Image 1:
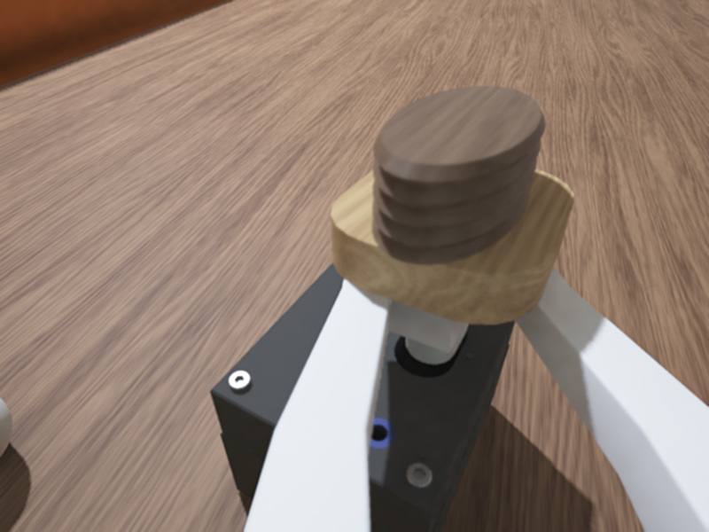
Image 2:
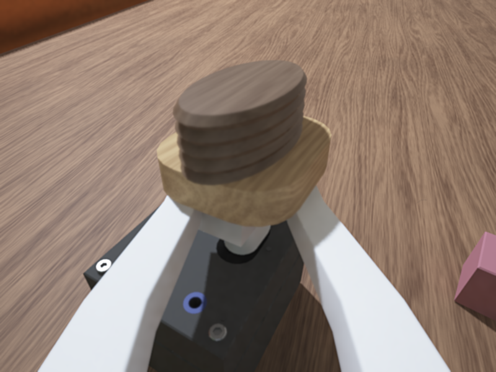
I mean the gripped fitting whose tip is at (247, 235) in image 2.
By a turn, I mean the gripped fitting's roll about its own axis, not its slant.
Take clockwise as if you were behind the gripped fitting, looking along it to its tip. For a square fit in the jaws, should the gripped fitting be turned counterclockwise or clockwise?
counterclockwise
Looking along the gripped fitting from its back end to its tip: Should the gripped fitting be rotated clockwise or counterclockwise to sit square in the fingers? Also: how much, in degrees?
counterclockwise, 30 degrees
